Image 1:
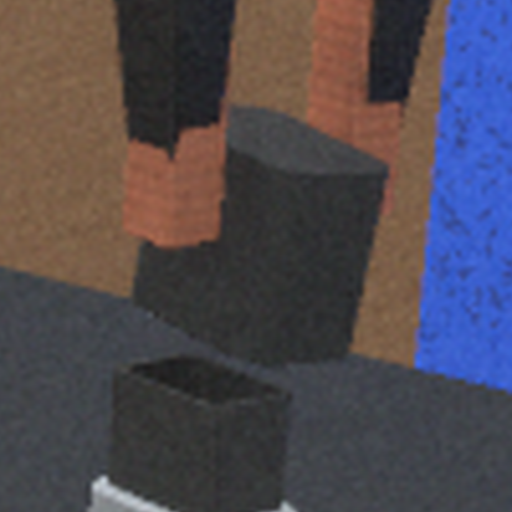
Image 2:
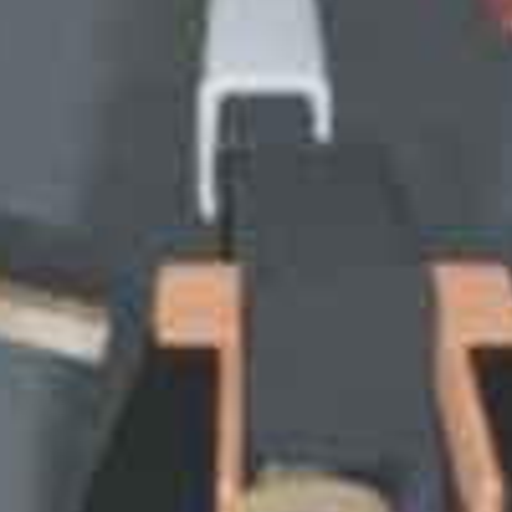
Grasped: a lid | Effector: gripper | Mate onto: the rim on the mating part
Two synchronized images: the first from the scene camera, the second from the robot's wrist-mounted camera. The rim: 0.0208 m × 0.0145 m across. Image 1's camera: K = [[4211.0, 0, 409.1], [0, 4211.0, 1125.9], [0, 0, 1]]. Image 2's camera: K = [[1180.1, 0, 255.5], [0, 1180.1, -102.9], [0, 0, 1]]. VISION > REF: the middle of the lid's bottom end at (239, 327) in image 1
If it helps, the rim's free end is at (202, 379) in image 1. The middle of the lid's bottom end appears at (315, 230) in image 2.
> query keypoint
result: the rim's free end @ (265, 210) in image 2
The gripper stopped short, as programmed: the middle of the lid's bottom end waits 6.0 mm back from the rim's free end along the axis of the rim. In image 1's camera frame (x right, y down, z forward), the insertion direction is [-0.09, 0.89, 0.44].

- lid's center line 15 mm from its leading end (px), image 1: (262, 215)
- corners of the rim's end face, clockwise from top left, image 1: (107, 365), (190, 350), (298, 393), (215, 409)
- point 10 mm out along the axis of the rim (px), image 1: (208, 303)
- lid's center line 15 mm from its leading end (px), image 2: (331, 308)
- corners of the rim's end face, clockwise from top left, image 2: (210, 139), (321, 139), (319, 279), (212, 279)
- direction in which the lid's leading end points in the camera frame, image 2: [-0.08, -0.35, 0.93]
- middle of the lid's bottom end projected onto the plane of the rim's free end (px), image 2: (313, 206)
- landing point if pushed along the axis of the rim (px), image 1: (235, 371)
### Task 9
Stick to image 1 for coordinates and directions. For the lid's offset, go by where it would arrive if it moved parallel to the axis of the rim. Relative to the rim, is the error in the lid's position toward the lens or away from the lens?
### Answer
Away from the lens
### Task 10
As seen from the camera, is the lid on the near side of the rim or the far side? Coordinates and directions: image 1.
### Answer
far
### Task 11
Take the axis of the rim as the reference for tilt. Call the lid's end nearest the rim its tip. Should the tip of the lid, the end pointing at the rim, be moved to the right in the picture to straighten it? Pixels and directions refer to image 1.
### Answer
Yes
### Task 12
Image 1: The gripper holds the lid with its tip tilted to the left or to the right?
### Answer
The tip is tilted to the left.
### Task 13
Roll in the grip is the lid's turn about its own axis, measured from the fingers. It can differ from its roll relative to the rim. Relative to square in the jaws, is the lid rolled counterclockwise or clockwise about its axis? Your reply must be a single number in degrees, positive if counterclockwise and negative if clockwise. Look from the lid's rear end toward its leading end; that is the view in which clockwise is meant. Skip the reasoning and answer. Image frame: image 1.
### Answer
0
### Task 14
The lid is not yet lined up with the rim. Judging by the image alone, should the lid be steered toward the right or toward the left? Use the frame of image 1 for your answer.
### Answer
Toward the left
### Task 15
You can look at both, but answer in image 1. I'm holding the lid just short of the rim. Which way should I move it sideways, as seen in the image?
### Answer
Left.
